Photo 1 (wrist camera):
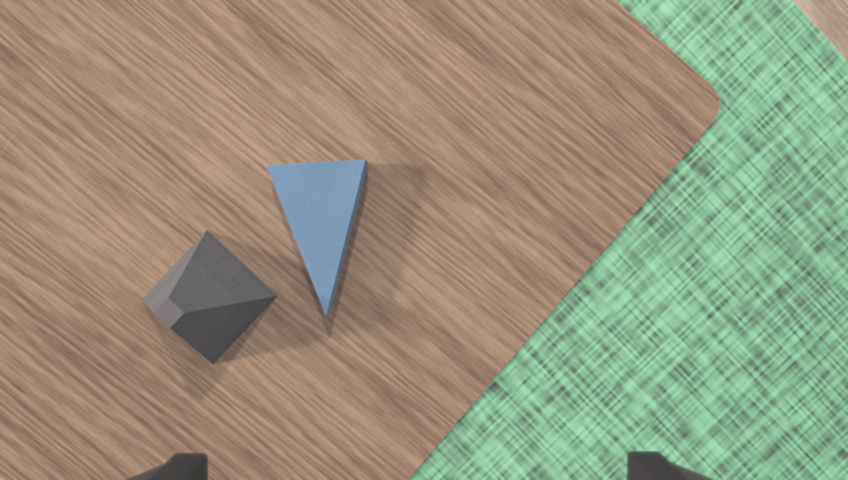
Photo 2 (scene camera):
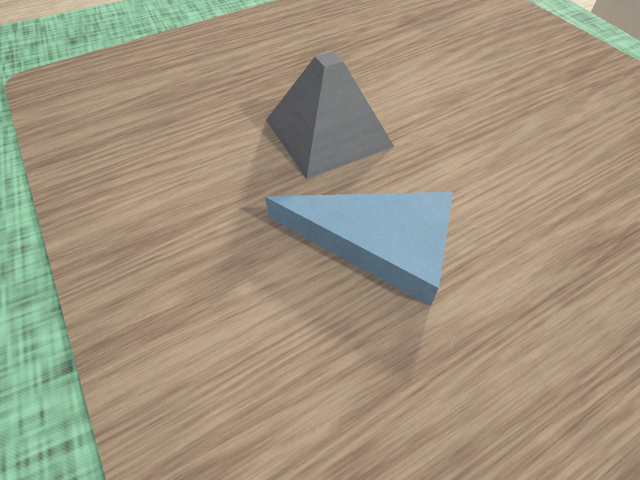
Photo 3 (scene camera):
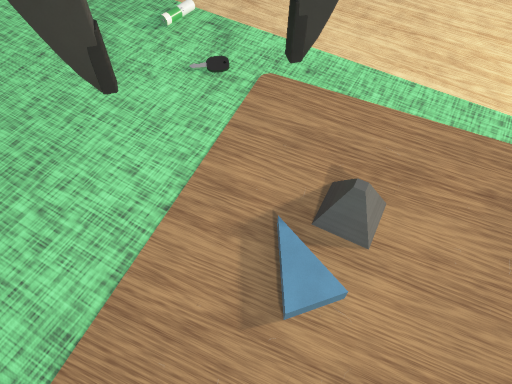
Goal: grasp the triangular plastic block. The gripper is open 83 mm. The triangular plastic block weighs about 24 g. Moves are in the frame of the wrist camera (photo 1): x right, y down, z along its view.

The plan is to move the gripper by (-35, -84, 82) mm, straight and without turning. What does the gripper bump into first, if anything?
Nothing

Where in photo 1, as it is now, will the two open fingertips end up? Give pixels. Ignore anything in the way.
(211, 136) and (438, 137)

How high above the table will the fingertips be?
77 mm
